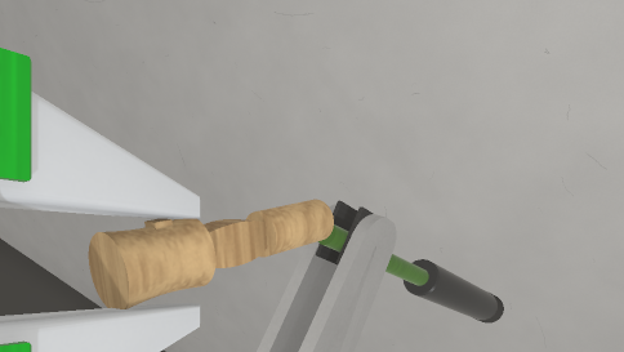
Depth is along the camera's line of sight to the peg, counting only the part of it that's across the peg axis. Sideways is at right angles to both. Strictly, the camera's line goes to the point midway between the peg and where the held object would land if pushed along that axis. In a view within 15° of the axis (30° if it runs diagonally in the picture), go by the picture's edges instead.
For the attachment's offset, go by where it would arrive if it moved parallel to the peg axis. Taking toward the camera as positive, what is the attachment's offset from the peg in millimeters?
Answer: -2.0 mm
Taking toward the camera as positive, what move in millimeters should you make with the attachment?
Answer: 2.0 mm
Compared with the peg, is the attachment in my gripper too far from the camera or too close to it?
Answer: It's too far from the camera.
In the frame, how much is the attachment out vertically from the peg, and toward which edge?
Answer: 2.3 mm, toward the top edge
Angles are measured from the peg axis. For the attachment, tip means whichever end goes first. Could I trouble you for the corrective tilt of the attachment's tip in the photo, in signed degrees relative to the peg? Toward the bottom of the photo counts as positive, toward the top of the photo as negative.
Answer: +25°
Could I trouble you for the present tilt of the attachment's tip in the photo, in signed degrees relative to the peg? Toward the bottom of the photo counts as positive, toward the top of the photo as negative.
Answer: -25°
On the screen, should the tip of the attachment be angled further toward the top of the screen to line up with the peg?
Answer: No
